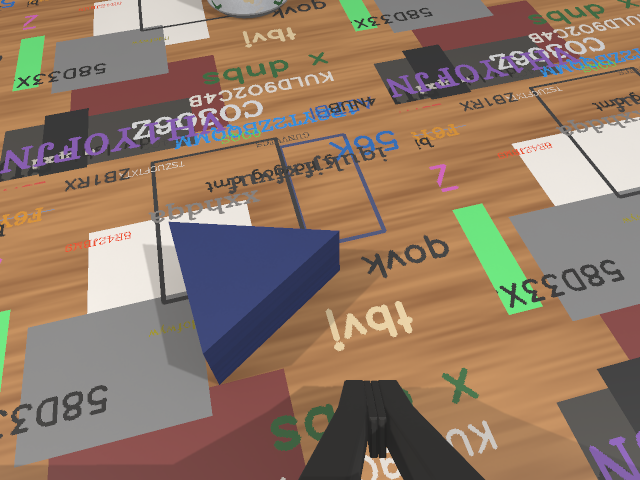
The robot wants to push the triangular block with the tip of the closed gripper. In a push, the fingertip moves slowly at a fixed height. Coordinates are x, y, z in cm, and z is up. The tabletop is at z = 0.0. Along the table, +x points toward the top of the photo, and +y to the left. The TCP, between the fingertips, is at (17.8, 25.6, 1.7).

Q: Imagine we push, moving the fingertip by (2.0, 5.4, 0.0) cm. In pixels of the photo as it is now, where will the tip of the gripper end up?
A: (198, 337)

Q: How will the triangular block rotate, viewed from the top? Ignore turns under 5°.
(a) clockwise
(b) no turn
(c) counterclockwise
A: a
